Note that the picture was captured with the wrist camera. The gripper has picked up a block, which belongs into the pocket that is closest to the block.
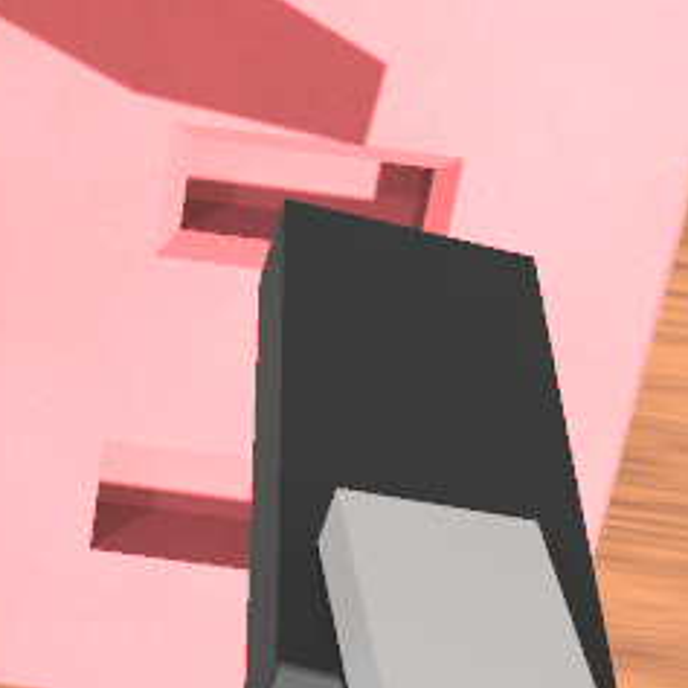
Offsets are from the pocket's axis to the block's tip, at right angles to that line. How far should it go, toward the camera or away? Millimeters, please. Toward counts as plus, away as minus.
-3.0 mm
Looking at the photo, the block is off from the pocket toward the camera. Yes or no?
Yes
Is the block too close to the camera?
Yes.
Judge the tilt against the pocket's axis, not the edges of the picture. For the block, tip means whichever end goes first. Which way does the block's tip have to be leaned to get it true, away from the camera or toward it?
Away
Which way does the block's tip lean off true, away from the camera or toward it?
Toward
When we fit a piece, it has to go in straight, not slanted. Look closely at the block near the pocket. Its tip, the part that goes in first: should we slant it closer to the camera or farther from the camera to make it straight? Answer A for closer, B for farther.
B
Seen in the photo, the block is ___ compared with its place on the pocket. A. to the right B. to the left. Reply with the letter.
A
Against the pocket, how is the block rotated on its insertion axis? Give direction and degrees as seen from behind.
Clockwise 7°
